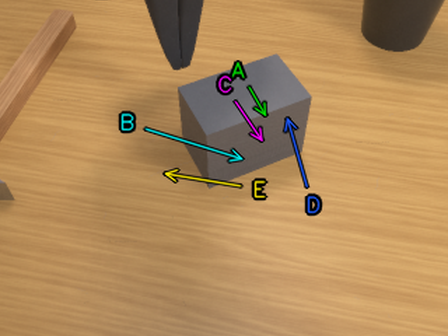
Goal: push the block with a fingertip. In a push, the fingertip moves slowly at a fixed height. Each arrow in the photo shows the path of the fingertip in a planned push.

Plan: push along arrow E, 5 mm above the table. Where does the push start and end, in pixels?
From (240, 185) to (165, 173)

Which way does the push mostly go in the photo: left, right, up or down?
left

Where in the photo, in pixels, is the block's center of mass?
(242, 121)

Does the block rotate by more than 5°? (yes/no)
yes
